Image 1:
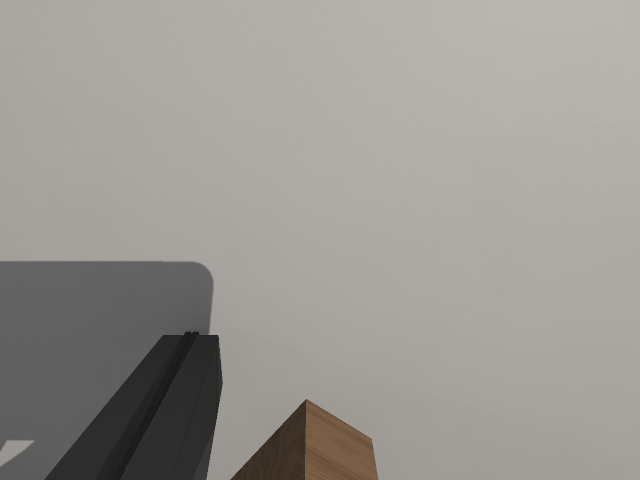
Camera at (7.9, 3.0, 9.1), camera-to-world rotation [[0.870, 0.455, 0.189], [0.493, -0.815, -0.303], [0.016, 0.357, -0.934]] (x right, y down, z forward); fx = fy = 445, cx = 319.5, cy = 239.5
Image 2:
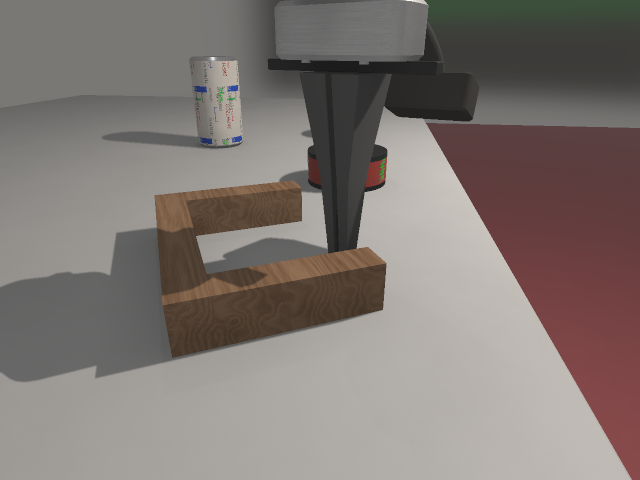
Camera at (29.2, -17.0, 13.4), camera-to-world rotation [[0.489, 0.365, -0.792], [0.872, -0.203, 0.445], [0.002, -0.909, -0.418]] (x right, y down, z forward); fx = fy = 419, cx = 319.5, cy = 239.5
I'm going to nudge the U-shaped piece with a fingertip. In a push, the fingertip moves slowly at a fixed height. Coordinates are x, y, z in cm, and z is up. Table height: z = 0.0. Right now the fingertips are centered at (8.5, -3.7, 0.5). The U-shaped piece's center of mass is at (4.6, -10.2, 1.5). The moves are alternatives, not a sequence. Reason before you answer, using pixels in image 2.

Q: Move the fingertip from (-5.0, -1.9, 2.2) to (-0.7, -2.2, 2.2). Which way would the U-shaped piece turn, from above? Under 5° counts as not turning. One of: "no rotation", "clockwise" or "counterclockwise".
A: Center of mass: (226, 247)
Path: (280, 181) to (299, 194)
Looking along the push, its line passes 7.6 cm left of the center of mass.
Pushing on the left turns it clockwise.
Answer: clockwise

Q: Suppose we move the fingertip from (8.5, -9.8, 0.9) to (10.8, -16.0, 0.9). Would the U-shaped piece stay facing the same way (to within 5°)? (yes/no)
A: Center of mass: (226, 247)
Path: (253, 278) to (151, 330)
Looking along the push, its line passes 3.7 cm left of the center of mass.
Pushing on the left turns it clockwise.
Answer: no

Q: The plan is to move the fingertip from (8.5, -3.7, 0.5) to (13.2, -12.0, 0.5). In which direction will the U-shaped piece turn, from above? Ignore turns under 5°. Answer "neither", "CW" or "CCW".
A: Center of mass: (226, 247)
Path: (342, 262) to (247, 340)
Looking along the push, its line passes 6.6 cm left of the center of mass.
Pushing on the left turns it clockwise.
Answer: CW

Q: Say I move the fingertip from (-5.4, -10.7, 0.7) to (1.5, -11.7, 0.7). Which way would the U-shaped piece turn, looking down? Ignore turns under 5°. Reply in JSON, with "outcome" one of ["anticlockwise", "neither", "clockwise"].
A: Center of mass: (226, 247)
Path: (184, 211) to (192, 244)
Looking along the push, its line passes 2.0 cm right of the center of mass.
Pushing on the right turns it counterclockwise.
Answer: {"outcome": "anticlockwise"}
